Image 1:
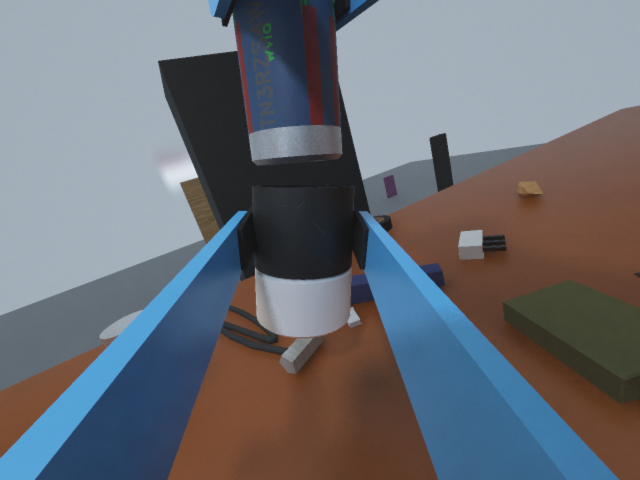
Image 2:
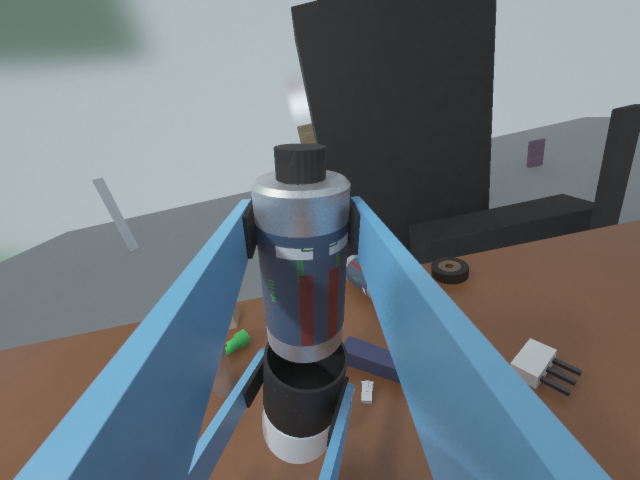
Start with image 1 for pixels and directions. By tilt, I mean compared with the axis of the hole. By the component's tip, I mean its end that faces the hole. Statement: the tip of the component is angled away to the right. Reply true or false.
true
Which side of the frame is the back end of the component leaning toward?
Left
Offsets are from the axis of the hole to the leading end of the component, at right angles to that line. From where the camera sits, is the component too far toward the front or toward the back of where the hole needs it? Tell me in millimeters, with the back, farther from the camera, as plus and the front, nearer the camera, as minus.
+3 mm
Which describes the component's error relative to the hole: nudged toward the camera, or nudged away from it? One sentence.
It's nudged away from the camera.
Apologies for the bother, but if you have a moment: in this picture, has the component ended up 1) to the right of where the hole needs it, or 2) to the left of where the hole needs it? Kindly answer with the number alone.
2
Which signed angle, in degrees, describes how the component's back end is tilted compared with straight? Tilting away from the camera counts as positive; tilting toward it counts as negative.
-3°
